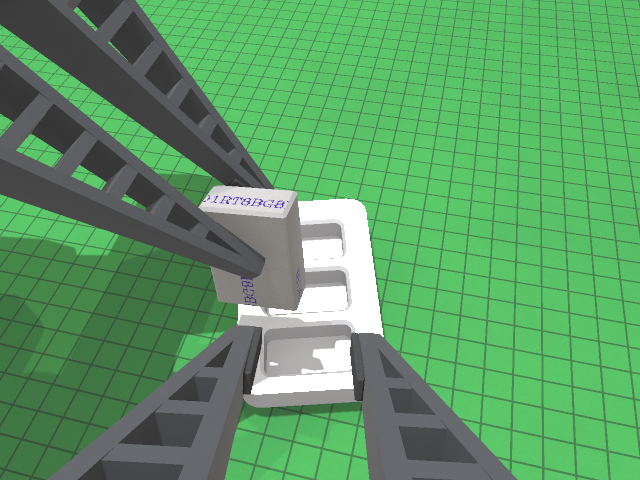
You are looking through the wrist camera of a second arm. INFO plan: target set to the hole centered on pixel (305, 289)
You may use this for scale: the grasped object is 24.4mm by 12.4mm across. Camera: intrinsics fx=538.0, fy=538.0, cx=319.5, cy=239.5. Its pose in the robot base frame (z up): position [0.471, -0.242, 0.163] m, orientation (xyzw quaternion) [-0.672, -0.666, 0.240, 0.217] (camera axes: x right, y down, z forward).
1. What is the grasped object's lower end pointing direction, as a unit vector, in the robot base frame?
[0.26, 0.03, -0.97]
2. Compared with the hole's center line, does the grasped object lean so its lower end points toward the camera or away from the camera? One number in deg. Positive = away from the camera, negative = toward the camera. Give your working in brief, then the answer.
If it were straight, the grasped object would be seen about 33° from end-on
It's seen about 48° from end-on
Its upper end leans 48 - 33 = 15° away from the camera, so its lower end points toward the camera
So: -15
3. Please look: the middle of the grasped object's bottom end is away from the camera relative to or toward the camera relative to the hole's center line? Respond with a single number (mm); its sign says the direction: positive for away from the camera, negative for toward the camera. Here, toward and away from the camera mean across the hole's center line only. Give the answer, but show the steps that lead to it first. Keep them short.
Lower end at [263, 294], hole at [305, 289]
Gap along the axis ≈ 14.4 mm
Pushed straight in, it lands at [268, 317]
Its miss has a component of 21.4 px toward the camera
Scale that way ≈ 2.61 px/mm
Offset = 21.4 / 2.61 = 8.2 mm
So: -8.2
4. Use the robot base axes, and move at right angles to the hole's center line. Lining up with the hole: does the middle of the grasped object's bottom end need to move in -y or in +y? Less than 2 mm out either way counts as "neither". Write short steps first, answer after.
Move right ≈ 13.6 mm, along [-0.17, 0.98, 0.00]
Move away from the camera ≈ 8.2 mm, along [-0.98, -0.17, 0.00]
y: 13.6 × 0.98 + 8.2 × -0.17 = 11.9 mm
So: +y
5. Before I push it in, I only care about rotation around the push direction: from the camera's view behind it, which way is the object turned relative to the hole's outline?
Clockwise
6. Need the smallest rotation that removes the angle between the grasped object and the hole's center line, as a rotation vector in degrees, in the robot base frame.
[-1, 15, 0]
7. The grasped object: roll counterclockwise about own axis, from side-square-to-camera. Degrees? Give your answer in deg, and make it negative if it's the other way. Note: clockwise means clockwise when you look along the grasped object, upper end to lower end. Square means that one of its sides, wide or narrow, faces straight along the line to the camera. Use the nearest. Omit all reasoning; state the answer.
-24
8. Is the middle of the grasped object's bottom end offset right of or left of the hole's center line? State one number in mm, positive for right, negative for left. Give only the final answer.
-13.6
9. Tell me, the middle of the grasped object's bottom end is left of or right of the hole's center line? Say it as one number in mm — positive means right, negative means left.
-13.6
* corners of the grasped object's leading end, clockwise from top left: [234, 278], [303, 286], [294, 311], [222, 301]
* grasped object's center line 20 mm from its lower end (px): [254, 241]
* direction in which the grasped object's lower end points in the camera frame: [0.06, 0.79, 0.60]
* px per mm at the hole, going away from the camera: 2.5
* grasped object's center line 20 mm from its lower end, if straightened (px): [254, 255]
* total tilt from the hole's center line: 15 deg
